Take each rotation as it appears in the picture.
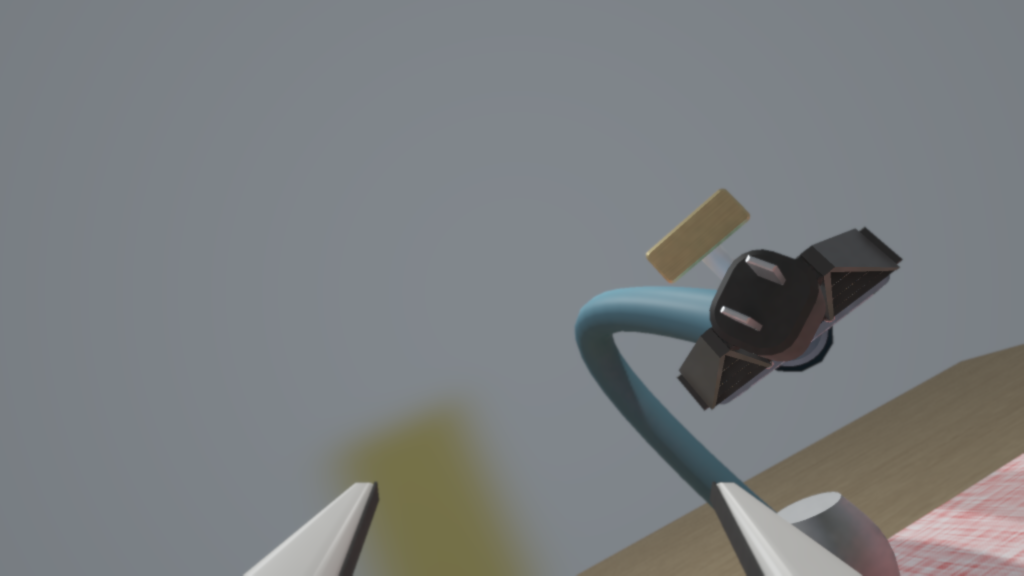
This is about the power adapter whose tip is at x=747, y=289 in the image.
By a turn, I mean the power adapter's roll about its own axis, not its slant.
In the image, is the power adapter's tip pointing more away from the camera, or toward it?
toward
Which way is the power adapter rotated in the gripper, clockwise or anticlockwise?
anticlockwise
